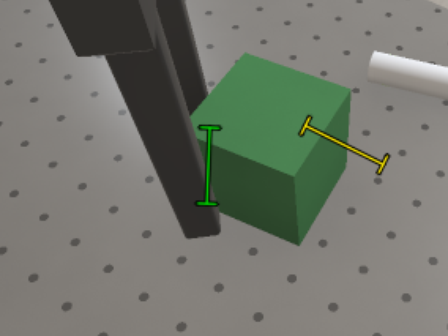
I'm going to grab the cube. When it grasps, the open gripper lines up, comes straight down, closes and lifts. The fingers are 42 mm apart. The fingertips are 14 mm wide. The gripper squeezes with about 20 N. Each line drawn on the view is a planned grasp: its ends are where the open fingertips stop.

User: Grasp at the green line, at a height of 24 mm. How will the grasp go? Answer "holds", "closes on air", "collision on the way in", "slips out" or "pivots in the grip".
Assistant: slips out
